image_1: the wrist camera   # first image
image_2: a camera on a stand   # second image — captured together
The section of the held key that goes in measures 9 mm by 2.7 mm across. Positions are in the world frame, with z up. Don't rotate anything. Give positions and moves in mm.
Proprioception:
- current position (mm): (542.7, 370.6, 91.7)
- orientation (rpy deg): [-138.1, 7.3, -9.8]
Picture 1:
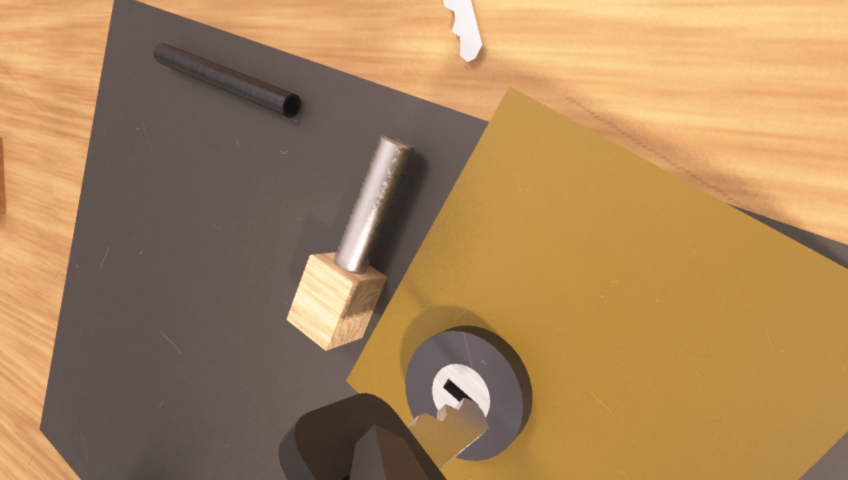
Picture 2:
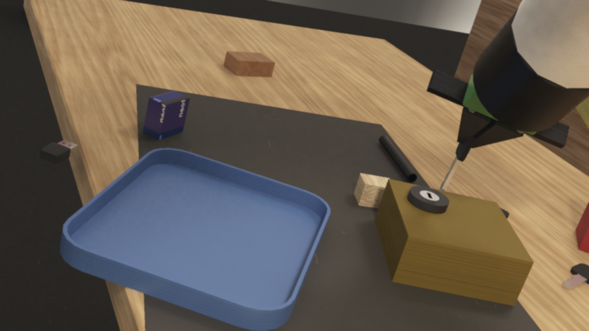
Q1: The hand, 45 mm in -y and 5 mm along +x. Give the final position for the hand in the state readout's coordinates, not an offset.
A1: (547.7, 325.6, 91.7)
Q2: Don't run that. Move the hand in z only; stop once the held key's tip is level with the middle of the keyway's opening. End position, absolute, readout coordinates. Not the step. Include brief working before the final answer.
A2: Now at (542.7, 370.6, 91.7)
Move by (0.0, 0.0, -8.7)
x: 542.7 + 0.0 = 542.7
y: 370.6 + 0.0 = 370.6
z: 91.7 - 8.7 = 83.0
So: (542.7, 370.6, 83.0)
